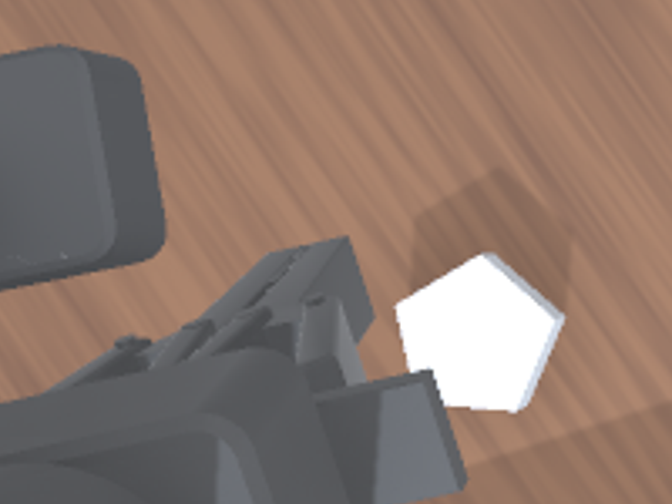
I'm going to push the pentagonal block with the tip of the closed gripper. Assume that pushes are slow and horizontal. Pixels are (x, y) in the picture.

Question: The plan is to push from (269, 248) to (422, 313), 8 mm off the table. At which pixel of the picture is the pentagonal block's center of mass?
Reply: (479, 337)

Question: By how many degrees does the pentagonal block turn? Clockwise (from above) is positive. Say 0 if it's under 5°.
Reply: 0
